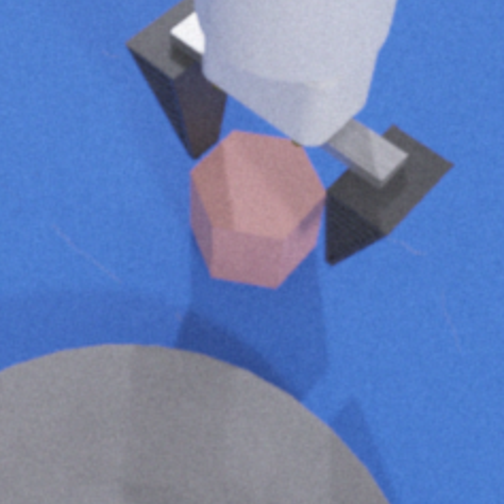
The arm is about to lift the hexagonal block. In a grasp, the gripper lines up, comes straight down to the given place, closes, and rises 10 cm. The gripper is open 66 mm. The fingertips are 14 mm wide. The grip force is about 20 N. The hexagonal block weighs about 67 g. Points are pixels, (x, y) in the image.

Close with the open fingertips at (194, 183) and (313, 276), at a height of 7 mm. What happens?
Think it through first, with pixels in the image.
Way in: clear.
The fingers overlap it by 33 mm from their tips.
Width at the pads: 46 mm
Once gripped, the pads press on it head-on.
Weight: about 67 g
Center of mass: (254, 209), 1 mm horizontally from the middle of where it's gripped
The pads can hold that.
Answer: It's held firmly, and lifts cleanly.
